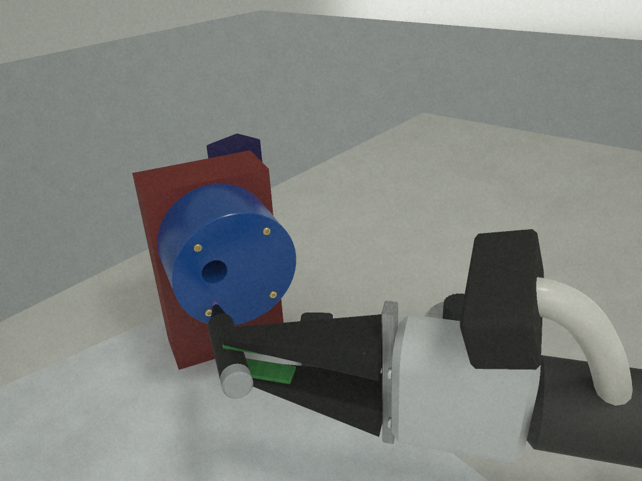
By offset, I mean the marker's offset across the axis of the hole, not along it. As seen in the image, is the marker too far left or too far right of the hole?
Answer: Too far left
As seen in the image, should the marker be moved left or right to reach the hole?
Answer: Right
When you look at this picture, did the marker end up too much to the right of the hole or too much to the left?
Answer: left
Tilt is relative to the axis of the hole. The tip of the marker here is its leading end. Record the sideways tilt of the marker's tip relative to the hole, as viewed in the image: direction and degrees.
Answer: Right, 5°
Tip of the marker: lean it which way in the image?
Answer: Left
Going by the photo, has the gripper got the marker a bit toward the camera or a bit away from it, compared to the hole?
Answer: A bit away from the camera, 14.9 mm.
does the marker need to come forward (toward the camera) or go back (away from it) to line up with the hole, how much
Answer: forward, 14.9 mm
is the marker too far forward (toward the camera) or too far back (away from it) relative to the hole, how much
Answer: too far back, 14.9 mm
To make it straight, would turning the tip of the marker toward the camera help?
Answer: Yes
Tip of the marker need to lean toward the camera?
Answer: Yes
